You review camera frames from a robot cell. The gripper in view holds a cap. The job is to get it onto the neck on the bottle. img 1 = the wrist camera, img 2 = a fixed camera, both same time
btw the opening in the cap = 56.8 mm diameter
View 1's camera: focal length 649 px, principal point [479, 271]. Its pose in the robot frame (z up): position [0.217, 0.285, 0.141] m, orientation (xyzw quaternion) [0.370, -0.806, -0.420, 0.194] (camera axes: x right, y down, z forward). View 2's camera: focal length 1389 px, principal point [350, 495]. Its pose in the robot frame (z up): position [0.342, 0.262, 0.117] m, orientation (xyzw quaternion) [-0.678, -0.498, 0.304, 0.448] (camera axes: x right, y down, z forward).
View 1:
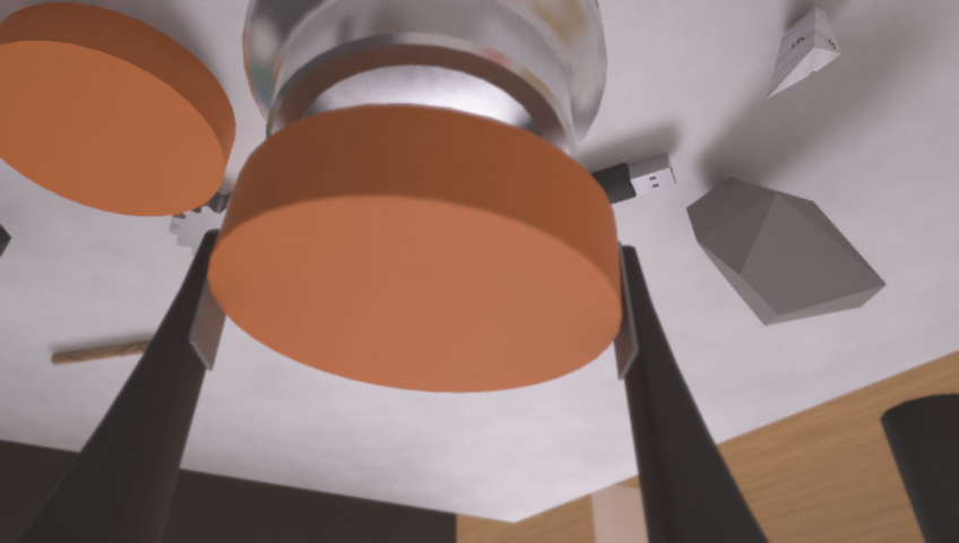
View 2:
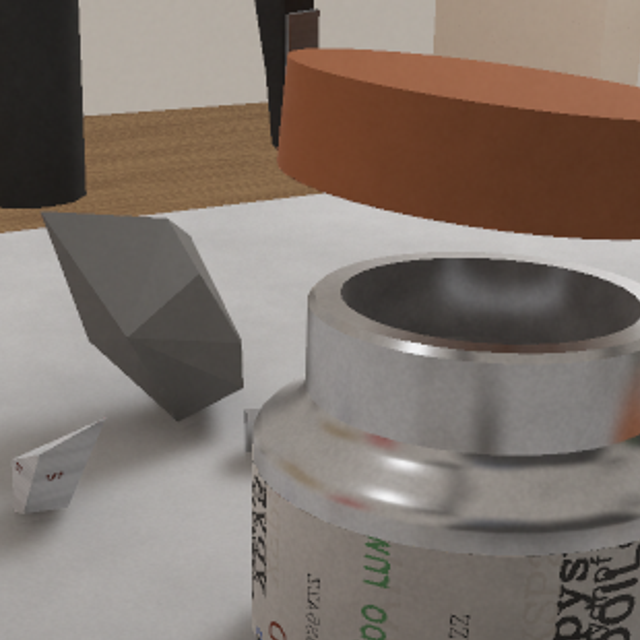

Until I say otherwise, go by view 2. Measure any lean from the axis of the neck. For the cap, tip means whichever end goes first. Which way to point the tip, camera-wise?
Away from the camera.
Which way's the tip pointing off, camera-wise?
Toward the camera.
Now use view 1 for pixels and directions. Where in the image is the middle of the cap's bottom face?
[427, 239]
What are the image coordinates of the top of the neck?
[422, 169]
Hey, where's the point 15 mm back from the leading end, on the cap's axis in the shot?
[416, 319]
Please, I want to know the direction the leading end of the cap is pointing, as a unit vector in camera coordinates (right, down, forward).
[0.07, -0.85, 0.52]
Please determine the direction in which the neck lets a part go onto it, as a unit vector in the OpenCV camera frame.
[0.00, -0.82, 0.57]
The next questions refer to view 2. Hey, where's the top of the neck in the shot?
[490, 296]
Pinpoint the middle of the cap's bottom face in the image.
[487, 188]
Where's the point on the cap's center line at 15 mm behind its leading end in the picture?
[504, 82]
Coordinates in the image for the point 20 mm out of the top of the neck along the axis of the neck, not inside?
[501, 161]
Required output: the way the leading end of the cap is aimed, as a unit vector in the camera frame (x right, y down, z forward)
[-0.12, 0.92, 0.38]
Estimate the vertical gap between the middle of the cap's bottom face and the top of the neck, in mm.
16 mm
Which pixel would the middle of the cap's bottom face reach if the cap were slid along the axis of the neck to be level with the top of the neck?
[479, 295]
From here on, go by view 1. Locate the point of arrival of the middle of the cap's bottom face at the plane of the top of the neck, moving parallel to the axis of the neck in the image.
[431, 168]
